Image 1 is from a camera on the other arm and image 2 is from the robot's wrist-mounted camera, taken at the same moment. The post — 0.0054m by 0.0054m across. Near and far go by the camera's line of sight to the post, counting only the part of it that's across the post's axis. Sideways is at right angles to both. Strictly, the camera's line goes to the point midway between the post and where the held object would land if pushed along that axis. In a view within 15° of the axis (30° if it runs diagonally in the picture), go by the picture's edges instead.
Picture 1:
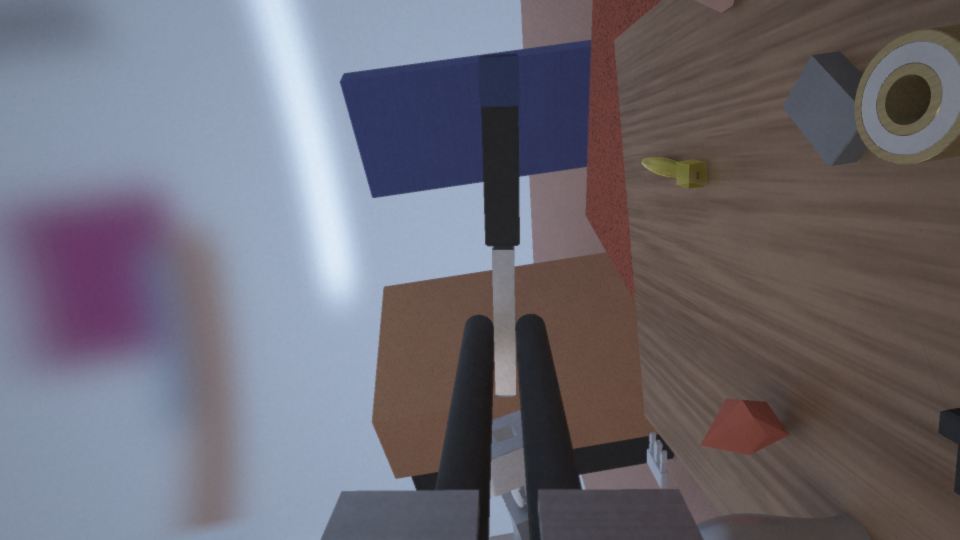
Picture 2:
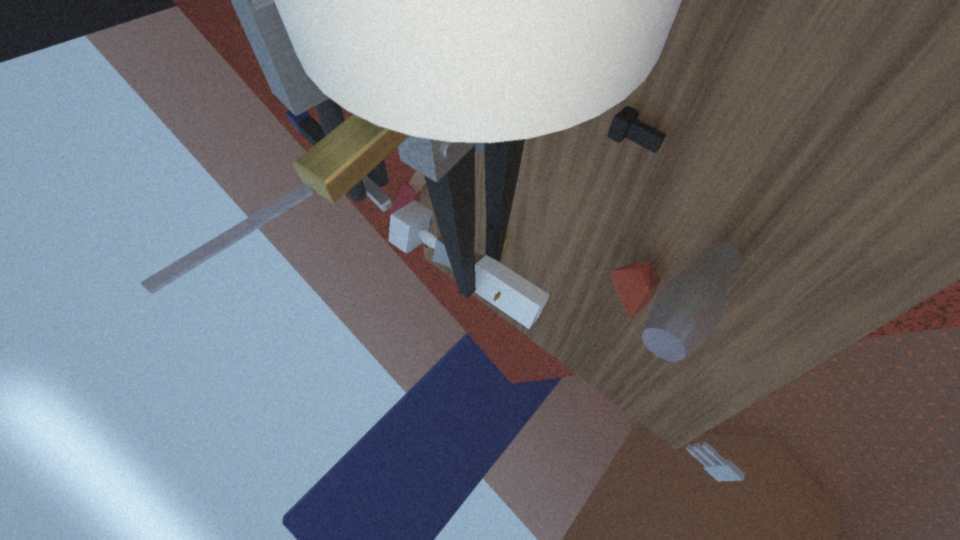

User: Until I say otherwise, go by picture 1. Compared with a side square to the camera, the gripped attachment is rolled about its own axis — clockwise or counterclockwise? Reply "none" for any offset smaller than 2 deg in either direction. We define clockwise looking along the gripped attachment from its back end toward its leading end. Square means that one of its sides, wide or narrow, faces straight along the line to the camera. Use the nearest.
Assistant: Clockwise
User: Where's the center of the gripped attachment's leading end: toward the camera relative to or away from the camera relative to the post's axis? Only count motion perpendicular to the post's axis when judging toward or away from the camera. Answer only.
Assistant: Toward
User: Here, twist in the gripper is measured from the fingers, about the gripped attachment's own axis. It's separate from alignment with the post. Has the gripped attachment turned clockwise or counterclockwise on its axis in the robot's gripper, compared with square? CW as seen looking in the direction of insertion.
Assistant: Clockwise
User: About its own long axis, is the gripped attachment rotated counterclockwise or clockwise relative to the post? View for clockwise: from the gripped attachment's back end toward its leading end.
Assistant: Clockwise
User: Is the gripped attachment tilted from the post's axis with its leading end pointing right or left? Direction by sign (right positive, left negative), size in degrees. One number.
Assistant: -10
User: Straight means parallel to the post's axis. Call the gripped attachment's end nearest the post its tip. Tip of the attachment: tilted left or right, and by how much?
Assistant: Left by 10°
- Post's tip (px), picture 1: (506, 393)
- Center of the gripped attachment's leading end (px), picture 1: (504, 433)
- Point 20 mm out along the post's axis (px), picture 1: (507, 457)
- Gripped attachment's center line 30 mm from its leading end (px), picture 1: (525, 523)
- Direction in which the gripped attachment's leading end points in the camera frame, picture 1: [-0.21, -0.95, -0.23]
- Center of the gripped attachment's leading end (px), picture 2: (401, 220)
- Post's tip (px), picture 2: (388, 206)
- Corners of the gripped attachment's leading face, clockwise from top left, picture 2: (390, 214), (415, 199), (412, 226), (387, 242)
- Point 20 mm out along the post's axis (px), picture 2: (414, 232)
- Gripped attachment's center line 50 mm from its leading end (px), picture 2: (488, 278)
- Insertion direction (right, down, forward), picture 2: [-0.68, -0.65, 0.35]
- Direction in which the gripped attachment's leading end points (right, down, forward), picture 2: [-0.80, -0.53, 0.29]
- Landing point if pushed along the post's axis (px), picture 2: (386, 205)
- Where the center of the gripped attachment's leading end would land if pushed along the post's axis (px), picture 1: (503, 395)
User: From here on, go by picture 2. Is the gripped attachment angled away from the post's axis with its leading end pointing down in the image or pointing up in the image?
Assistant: Down
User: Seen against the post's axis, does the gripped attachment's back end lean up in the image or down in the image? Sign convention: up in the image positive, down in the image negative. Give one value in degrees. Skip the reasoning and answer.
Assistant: +10
